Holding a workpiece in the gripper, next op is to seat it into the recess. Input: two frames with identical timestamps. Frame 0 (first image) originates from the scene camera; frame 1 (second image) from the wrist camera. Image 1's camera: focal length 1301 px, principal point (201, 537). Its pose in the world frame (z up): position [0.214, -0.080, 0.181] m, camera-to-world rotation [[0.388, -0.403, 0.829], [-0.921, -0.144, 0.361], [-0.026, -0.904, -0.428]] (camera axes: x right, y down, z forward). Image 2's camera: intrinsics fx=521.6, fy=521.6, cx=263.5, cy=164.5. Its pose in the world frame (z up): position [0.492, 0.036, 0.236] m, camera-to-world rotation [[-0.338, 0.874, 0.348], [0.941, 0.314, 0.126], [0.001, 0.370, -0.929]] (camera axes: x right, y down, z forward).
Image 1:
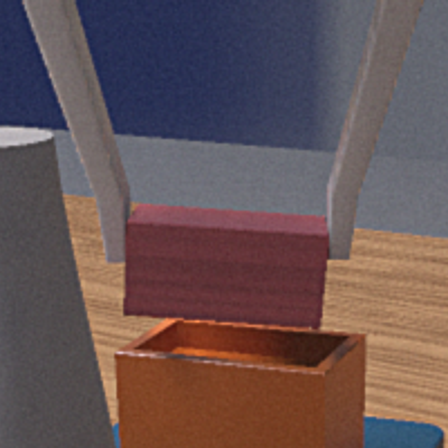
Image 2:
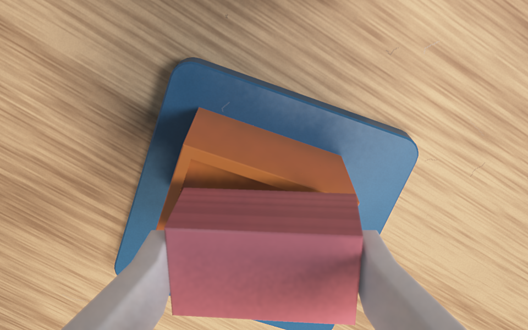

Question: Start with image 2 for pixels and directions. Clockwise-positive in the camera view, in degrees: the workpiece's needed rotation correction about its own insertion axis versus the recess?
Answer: 20°
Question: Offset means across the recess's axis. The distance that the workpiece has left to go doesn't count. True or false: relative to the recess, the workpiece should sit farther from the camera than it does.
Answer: True
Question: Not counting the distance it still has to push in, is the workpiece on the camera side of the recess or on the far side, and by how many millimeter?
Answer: On the camera side, 2.9 mm.
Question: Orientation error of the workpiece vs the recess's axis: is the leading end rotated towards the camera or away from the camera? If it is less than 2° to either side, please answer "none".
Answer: towards
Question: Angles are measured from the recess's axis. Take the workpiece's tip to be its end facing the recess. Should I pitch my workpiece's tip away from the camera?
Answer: Yes.
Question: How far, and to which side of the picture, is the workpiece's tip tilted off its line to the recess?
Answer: 5° to the right
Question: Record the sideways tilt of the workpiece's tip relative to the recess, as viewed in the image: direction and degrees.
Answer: Right, 5°
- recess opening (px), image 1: (242, 342)
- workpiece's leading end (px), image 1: (223, 310)
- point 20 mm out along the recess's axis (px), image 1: (241, 279)
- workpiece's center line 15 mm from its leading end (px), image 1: (227, 261)
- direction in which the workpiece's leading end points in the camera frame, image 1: [-0.06, 0.92, 0.39]
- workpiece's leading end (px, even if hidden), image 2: (268, 231)
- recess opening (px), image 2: (254, 223)
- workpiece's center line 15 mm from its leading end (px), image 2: (265, 255)
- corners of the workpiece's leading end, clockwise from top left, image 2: (186, 188), (353, 194), (347, 272), (191, 264)
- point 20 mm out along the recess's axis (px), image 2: (253, 251)
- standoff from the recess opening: 11.2 mm
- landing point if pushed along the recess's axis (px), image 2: (268, 216)
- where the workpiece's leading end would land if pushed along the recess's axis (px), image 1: (224, 345)
